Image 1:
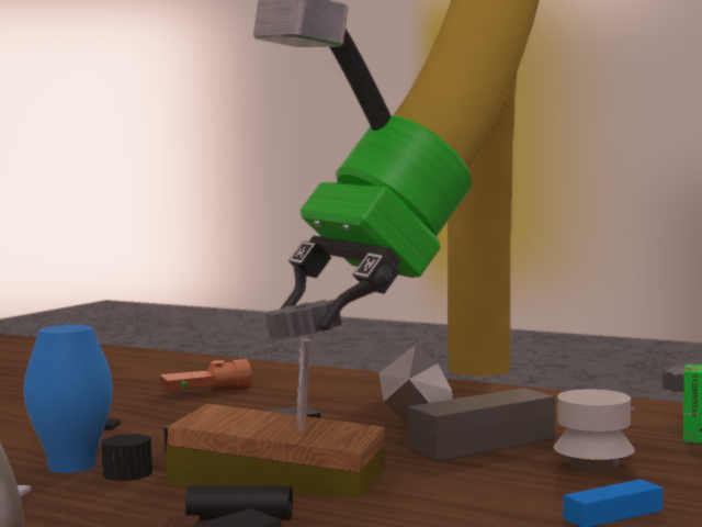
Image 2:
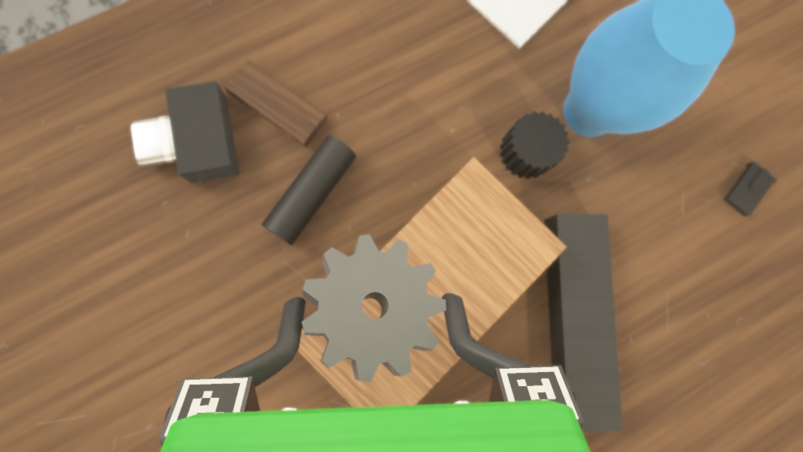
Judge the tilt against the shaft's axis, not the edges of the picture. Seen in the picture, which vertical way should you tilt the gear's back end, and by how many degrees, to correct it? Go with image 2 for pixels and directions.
Down, 11°
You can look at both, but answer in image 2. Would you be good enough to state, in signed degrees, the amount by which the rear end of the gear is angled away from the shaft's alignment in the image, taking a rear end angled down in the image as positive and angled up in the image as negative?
-11°
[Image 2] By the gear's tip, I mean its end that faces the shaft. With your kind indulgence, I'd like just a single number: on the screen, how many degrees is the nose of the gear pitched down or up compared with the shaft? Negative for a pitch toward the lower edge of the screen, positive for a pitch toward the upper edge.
-11°
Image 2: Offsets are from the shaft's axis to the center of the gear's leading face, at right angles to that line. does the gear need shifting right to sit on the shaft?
yes
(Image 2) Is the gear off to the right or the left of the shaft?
It's off to the left.
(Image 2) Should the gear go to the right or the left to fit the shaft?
It should go to the right.
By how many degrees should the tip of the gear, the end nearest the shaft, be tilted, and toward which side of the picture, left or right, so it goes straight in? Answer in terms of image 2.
10° to the right
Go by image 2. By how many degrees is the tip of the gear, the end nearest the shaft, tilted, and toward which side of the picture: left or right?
10° to the left
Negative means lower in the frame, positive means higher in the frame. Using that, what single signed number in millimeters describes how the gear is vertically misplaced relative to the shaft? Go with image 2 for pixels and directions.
+7.4 mm
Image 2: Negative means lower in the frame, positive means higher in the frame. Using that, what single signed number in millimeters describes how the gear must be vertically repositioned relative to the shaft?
-7.4 mm
